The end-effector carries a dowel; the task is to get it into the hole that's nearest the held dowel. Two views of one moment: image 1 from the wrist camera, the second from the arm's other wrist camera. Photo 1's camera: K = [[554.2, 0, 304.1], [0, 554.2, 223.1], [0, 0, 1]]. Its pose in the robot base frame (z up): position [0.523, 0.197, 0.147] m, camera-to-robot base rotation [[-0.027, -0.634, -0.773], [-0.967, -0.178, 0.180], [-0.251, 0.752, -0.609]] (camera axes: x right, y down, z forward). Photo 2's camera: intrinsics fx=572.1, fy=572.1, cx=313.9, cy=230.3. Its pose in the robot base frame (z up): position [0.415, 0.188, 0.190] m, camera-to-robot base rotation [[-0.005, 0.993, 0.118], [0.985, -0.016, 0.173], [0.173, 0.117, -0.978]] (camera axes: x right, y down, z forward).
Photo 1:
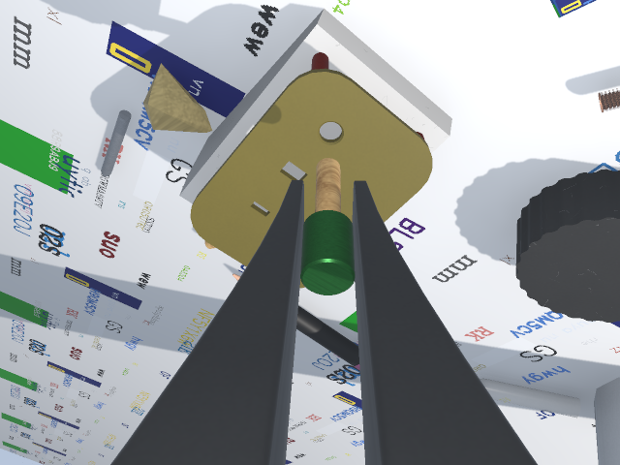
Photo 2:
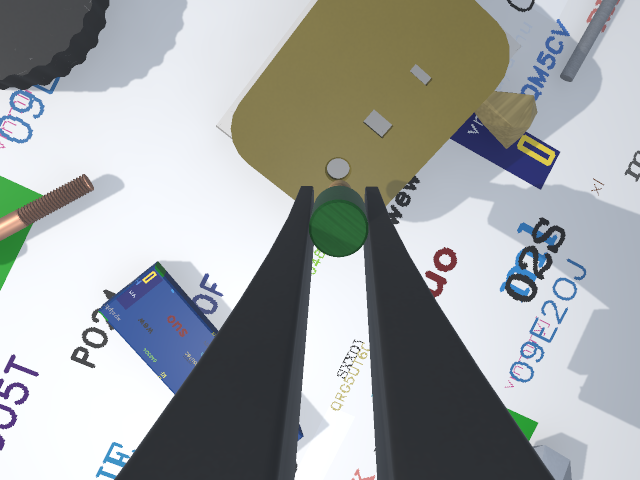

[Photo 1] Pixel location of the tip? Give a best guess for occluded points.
(328, 165)
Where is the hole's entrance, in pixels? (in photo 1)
(330, 133)
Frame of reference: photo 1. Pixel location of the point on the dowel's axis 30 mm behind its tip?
(327, 249)
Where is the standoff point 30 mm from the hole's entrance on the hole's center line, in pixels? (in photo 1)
(330, 188)
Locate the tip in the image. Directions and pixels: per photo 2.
(339, 191)
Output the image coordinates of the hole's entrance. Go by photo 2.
(338, 169)
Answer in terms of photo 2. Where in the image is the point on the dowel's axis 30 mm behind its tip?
(338, 218)
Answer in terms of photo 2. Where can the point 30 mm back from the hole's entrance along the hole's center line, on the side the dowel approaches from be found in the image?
(337, 206)
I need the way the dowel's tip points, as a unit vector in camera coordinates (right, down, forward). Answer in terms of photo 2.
[0.05, -0.25, 0.97]
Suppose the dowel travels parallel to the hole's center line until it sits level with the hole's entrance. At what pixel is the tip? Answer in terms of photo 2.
(340, 170)
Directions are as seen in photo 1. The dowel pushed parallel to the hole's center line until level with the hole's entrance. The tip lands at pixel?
(328, 133)
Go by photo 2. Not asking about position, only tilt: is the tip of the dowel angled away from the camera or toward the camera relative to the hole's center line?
Away
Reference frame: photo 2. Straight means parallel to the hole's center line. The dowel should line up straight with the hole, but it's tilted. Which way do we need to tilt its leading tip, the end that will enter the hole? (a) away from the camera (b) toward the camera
b
